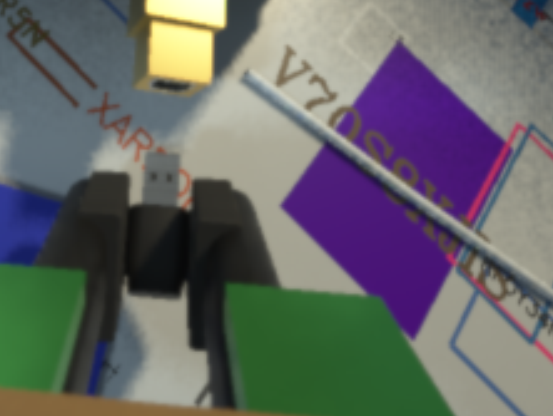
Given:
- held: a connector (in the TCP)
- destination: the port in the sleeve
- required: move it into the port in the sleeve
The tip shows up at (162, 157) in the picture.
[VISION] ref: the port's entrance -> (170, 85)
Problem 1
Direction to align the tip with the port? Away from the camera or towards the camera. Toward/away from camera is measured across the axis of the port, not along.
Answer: towards

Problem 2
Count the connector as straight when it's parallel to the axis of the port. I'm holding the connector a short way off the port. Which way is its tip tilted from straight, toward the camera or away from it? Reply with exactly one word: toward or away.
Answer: away

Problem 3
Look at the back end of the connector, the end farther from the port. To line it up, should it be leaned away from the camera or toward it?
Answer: Away

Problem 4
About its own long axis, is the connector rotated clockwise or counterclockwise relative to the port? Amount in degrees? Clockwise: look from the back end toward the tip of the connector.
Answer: Unclear from this view: somewhere between 4.0° counterclockwise and 38.0° counterclockwise. I'd look again from closer, or from another side.

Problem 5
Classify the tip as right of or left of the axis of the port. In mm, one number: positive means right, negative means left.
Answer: -0.8

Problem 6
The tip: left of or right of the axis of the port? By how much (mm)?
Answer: left, 0.8 mm

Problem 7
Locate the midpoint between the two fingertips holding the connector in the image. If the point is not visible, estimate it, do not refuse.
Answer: (158, 229)

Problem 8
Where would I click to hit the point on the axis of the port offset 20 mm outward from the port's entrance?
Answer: (165, 177)

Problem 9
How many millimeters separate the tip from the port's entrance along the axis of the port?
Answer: 14.1 mm

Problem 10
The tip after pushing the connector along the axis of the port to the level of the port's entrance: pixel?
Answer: (166, 97)
